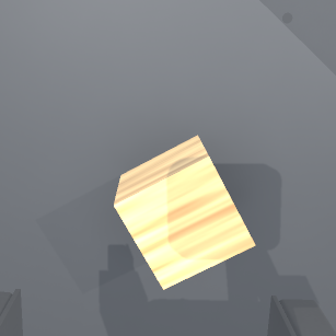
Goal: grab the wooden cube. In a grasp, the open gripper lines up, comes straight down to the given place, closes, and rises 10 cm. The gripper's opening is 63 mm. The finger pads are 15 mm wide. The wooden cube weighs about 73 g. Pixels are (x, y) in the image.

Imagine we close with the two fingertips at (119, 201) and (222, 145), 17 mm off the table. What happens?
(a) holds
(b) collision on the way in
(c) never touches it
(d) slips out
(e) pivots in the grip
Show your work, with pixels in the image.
Way in: clear.
The fingers overlap it by 32 mm from their tips.
Width at the pads: 49 mm
Once gripped, the pads press on it head-on.
Weight: about 73 g
Center of mass: (181, 206), 18 mm horizontally from the middle of where it's gripped
The pads can hold that.
Answer: a
